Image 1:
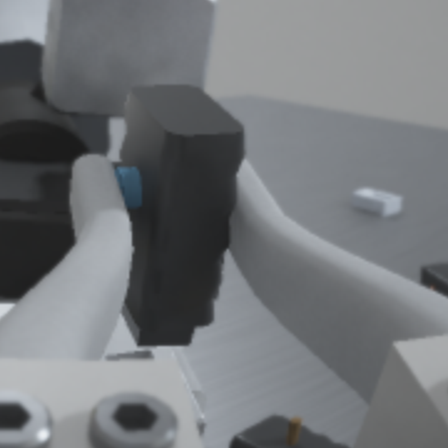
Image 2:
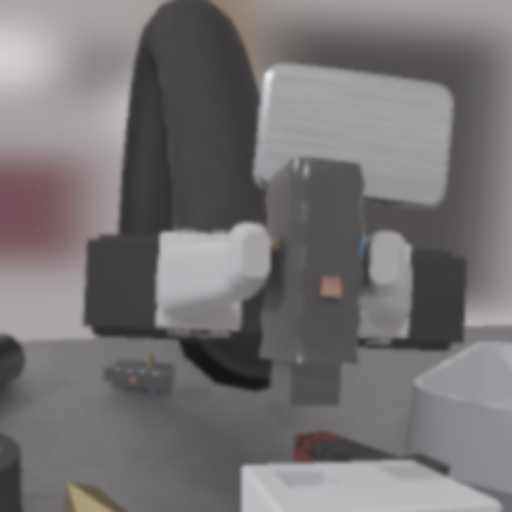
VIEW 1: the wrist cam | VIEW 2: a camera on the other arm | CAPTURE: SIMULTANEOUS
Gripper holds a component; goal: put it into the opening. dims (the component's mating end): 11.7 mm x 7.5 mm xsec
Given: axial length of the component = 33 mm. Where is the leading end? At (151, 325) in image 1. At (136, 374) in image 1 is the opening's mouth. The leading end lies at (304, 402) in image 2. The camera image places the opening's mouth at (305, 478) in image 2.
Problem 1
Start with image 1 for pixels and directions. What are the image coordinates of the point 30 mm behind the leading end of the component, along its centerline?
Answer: (181, 133)

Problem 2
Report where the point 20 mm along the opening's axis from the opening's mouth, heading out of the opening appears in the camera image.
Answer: (160, 264)

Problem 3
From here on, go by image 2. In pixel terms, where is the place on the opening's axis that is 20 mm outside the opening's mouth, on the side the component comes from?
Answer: (307, 338)

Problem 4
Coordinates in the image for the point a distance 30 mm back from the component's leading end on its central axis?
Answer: (312, 195)

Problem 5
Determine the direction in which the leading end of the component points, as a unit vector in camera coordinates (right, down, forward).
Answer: [-0.04, 1.00, 0.02]

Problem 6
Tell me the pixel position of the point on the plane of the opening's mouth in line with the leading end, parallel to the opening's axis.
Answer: (303, 475)

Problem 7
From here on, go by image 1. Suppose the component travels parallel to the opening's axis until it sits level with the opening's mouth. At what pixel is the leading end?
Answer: (139, 381)

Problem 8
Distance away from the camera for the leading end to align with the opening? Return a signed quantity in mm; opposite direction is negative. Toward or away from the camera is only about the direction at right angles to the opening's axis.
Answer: 1.6

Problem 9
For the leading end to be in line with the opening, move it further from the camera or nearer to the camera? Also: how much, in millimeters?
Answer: further, 1.6 mm

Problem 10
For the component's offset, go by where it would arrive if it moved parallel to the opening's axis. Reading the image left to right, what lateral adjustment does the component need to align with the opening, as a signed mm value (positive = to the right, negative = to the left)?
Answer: -0.6 mm

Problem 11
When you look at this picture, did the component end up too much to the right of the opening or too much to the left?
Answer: right

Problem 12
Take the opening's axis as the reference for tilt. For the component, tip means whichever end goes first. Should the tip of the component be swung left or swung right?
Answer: It should be swung left.
